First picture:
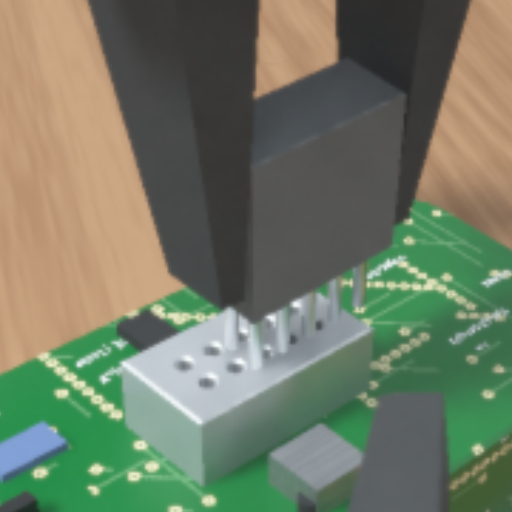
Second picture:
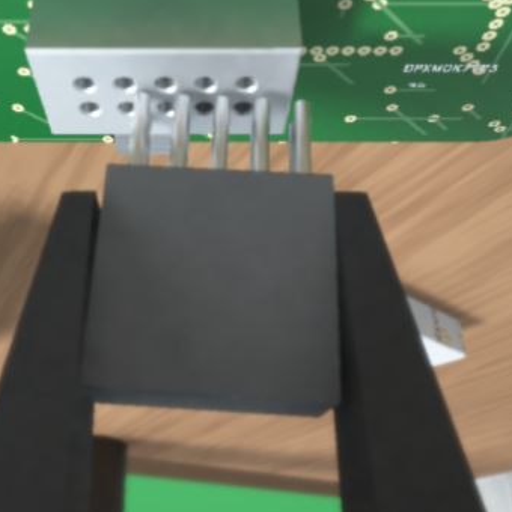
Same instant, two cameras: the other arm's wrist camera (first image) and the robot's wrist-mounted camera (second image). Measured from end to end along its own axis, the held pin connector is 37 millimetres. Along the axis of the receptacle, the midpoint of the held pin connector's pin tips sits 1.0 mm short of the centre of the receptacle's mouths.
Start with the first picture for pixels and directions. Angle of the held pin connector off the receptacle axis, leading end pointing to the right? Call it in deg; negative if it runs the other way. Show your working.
Leading end at [296, 324]
30 mm back along its center line: [301, 155]
If it were straight, that would be at [300, 144]
The difference has a component of 0.8 px to the right
At about 7.65 px/mm, that's 0.8 / 7.65 = 0.1 mm
Its rear end leans asin(0.1 / 30) = 0° that way
Answer: 0

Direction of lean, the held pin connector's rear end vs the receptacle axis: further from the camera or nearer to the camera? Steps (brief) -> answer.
If it were straight, the held pin connector would be seen about 53° from end-on
It's seen about 48° from end-on
Its rear end leans 53 - 48 = 5° nearer to the camera, so its leading end points further from the camera
Answer: Nearer

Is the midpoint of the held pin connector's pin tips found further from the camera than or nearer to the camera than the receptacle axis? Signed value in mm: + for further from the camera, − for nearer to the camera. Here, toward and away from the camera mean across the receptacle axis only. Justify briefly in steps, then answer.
The first picture: leading end at [296, 324], receptacle at [251, 343]
The second picture: leading end at [221, 111], receptacle at [165, 97]
Let g be the gap along the axis, d the offset away from the first picture's camera, and s the offset to the right in the first picture
s ≈ 6.6 mm
In the first picture it looks 2.9 mm out along the axis: 0.79 g + 0.62 d - 0.01 s = 2.9
In the second picture it looks 1.6 mm out along the axis: 0.8 g - 0.47 d + 0.38 s = 1.6
Solving: g = 1.0 mm, d = 3.6 mm
Answer: 3.6
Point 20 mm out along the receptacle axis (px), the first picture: [250, 227]
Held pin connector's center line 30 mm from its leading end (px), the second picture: [210, 338]
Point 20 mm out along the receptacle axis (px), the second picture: [162, 237]
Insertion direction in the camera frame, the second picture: [0.01, -0.88, 0.47]
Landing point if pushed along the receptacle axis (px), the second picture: [221, 105]
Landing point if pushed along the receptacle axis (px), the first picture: [296, 329]
